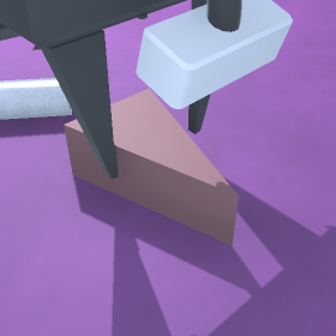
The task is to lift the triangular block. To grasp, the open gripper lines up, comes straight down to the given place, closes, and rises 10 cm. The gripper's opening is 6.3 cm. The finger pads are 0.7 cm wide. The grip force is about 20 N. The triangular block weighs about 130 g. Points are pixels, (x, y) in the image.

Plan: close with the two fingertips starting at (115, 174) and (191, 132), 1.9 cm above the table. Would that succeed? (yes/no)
yes
